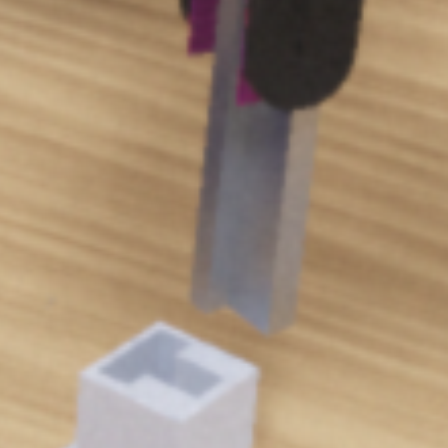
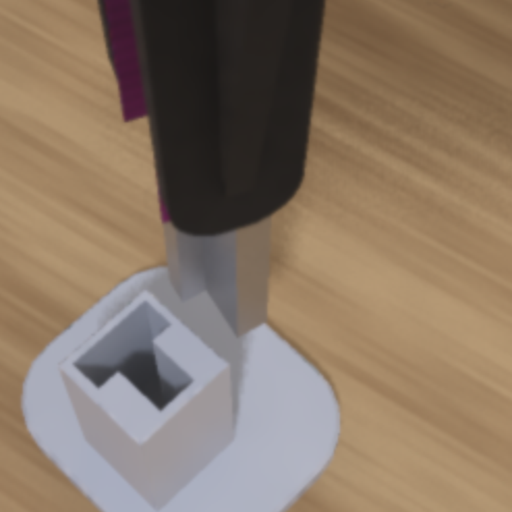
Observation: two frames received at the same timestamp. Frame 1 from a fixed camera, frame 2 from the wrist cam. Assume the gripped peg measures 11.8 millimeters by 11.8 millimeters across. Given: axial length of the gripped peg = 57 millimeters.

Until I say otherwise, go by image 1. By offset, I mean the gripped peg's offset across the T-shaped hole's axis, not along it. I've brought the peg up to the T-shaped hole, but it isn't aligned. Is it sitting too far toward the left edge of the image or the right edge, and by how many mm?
The right edge, 10.0 mm
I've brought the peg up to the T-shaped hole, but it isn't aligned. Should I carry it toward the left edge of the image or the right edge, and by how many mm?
The left edge, 10.0 mm
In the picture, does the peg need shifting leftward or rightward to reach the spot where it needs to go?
It needs shifting leftward.
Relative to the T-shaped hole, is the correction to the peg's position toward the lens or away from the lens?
Toward the lens
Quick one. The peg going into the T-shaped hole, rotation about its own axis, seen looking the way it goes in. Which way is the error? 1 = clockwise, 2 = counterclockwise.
1
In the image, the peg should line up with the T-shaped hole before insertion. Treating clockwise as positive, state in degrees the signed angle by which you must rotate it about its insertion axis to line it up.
-14.3°
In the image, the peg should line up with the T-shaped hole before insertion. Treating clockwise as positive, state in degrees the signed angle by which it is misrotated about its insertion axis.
+14.3°
